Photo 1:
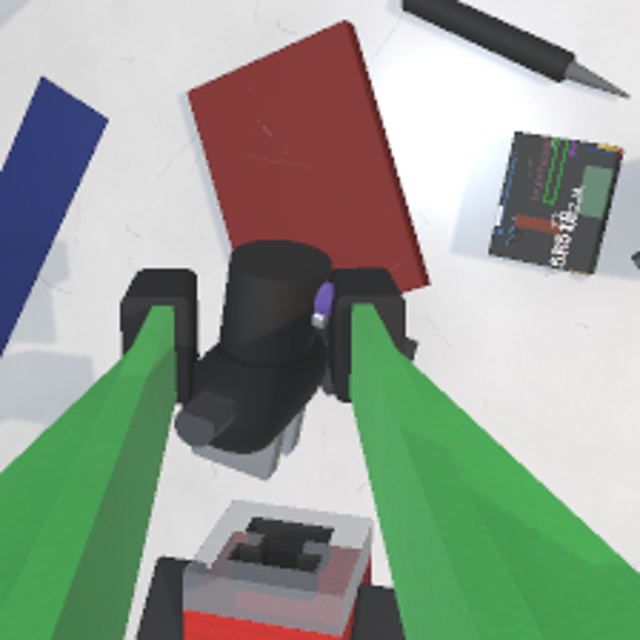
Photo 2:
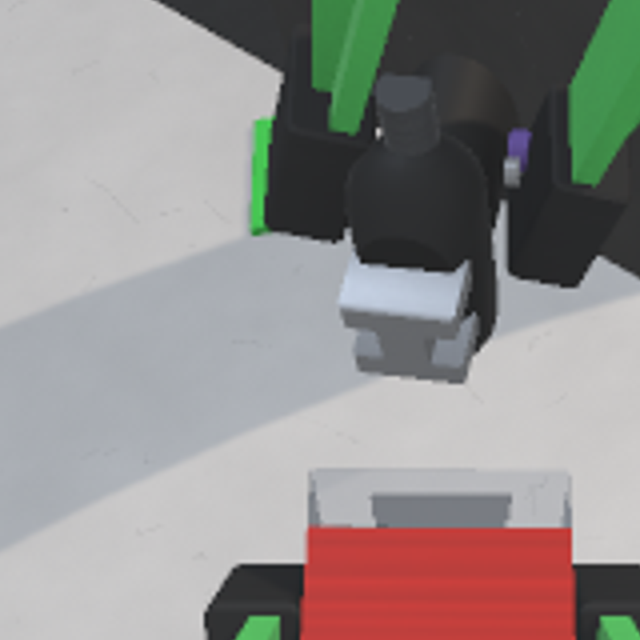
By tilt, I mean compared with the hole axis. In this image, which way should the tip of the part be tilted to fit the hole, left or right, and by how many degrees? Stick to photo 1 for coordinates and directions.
Right, 10 degrees
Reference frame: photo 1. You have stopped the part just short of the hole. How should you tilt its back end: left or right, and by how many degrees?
Left, 10°
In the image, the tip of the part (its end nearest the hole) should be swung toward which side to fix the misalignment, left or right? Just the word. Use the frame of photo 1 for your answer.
right
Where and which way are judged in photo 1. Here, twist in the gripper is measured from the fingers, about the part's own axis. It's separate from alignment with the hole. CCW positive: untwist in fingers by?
+23°
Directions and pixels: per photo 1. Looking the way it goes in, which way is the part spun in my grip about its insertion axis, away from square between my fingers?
Clockwise
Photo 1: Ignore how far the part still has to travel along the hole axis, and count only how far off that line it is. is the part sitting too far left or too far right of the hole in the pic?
too far left
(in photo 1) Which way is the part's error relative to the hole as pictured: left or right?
Left
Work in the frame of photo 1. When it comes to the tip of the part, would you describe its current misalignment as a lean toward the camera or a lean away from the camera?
Away
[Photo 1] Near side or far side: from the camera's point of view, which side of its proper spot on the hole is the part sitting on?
Near side
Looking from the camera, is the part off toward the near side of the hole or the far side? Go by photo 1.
Near side
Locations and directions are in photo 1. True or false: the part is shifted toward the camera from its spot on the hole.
True
